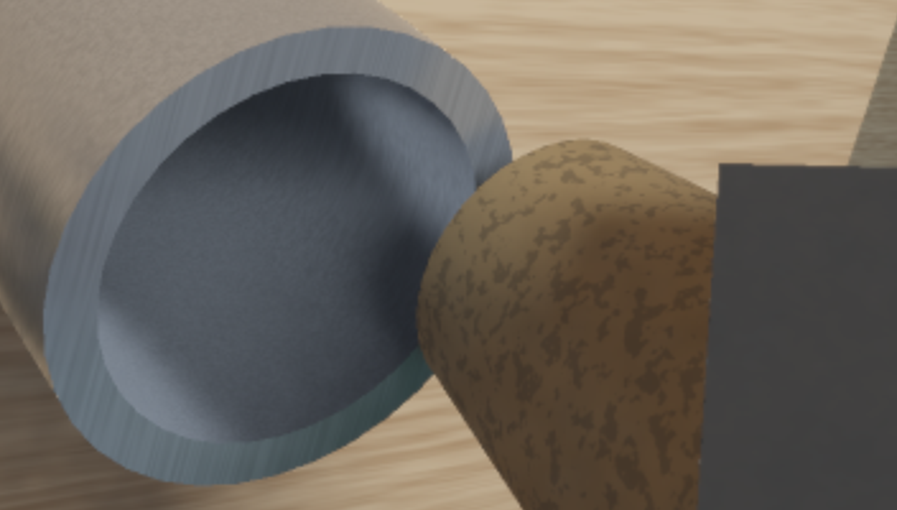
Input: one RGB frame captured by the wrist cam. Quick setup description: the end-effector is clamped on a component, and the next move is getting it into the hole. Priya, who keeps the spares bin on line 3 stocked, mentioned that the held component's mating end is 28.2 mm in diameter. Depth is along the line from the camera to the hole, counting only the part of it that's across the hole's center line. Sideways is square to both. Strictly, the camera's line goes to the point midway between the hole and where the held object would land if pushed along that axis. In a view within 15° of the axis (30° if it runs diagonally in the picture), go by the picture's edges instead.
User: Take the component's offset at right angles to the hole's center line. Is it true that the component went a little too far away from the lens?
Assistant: Yes
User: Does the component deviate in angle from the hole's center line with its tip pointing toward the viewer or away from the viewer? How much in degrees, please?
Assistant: 0°
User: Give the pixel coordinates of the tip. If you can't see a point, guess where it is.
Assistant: (543, 271)
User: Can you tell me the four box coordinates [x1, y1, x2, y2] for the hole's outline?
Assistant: [98, 74, 475, 442]
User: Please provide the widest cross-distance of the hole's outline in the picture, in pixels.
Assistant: 427 px
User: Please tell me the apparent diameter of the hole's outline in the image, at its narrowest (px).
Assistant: 311 px
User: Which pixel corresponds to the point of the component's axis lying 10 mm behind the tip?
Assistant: (620, 339)
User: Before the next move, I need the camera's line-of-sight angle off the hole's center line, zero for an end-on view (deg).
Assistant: 41°
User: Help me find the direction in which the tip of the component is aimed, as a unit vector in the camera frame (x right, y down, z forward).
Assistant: [-0.59, -0.34, 0.73]
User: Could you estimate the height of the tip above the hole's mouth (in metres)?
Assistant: 0.0025 m
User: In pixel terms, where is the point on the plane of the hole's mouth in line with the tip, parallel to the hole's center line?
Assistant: (525, 255)
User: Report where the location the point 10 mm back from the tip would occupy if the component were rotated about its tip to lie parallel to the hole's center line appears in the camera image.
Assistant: (620, 339)
